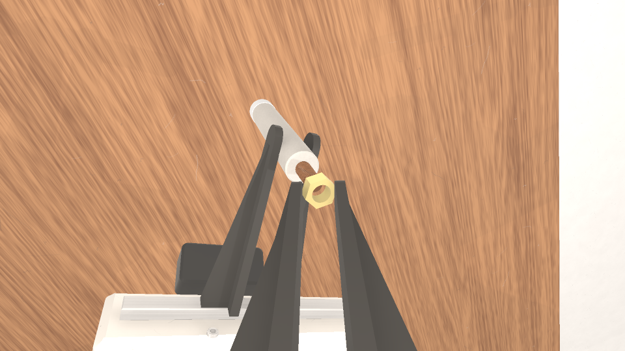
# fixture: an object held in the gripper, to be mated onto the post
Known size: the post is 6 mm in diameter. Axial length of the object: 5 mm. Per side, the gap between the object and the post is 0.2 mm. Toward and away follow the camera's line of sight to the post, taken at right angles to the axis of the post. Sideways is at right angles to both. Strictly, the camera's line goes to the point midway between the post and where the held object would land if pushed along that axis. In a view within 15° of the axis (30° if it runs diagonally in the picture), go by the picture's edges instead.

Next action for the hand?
It's lined up and straight, so push it straight on.
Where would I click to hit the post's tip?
[314, 184]
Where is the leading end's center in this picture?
[316, 187]
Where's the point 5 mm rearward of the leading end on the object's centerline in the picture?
[321, 193]
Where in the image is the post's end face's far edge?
[318, 190]
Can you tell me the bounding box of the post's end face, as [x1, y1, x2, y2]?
[306, 177, 322, 192]
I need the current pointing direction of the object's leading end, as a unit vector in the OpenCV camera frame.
[-0.31, -0.42, 0.85]
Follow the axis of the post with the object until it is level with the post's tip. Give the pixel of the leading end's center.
[314, 184]
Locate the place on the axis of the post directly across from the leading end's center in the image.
[316, 187]
